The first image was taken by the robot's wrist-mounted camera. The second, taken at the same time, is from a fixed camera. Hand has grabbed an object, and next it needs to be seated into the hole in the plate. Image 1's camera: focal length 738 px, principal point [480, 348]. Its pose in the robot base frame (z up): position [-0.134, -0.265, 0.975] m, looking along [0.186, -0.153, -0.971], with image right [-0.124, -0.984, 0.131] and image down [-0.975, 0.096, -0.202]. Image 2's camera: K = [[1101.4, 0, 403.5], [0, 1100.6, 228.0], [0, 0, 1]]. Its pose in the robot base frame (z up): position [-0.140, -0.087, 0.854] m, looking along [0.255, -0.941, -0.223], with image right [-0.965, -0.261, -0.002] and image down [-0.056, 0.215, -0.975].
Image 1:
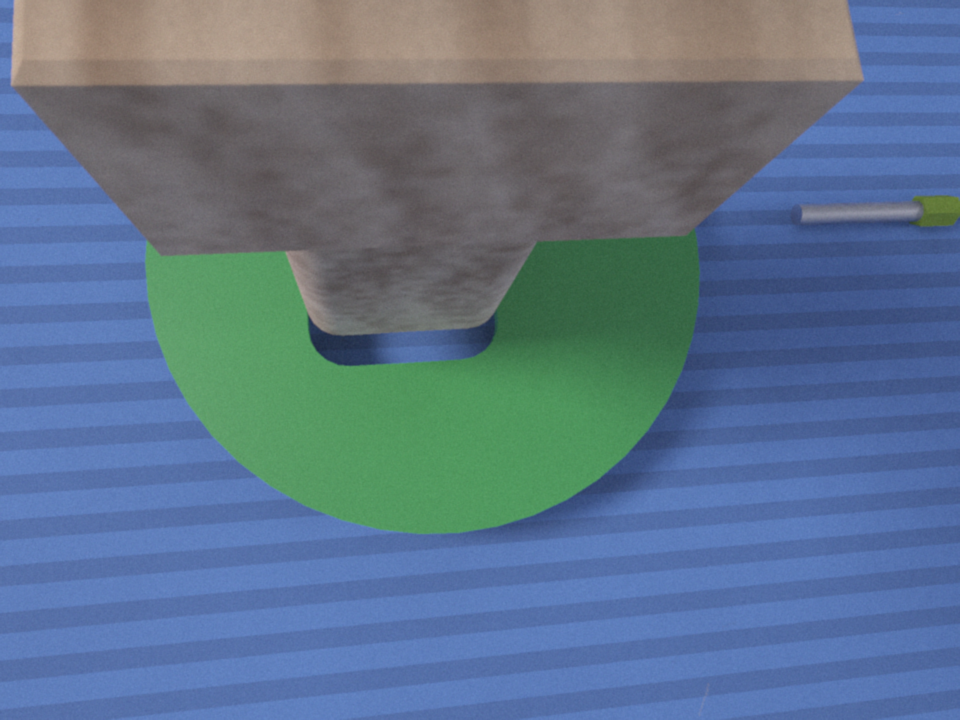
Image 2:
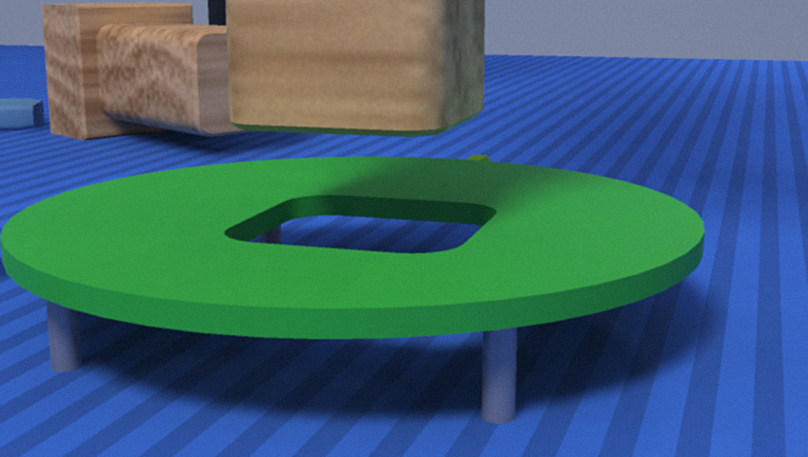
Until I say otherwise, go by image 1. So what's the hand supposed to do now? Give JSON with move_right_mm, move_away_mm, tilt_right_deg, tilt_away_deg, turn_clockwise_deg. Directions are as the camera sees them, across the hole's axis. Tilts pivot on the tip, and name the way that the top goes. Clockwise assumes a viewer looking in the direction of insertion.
{"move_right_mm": 0.8, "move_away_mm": -0.2, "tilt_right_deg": 0, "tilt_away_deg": 0, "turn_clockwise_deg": 0}

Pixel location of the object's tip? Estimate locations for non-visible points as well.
[399, 242]

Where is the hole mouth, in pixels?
[400, 271]

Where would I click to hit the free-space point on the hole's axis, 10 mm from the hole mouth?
[402, 257]

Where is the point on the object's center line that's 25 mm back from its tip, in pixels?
[403, 192]

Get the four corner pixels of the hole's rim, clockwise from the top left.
[301, 186], [484, 181], [501, 356], [309, 368]

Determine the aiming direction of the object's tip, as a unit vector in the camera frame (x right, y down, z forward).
[-0.13, 0.20, 0.97]

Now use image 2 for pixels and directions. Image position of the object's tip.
[362, 120]

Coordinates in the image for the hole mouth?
[366, 220]

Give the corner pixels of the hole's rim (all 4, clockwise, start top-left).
[205, 238], [301, 192], [506, 204], [449, 256]

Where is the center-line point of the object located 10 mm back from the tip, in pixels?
[361, 64]

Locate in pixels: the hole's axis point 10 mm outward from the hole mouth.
[365, 166]

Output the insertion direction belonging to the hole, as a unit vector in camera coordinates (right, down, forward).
[0.00, 0.97, 0.22]

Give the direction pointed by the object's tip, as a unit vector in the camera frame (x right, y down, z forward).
[0.00, 0.98, 0.22]

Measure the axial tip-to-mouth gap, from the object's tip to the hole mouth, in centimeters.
1.84

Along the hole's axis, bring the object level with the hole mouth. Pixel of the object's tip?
[363, 221]

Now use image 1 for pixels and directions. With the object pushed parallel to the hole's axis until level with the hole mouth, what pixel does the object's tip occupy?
[397, 269]
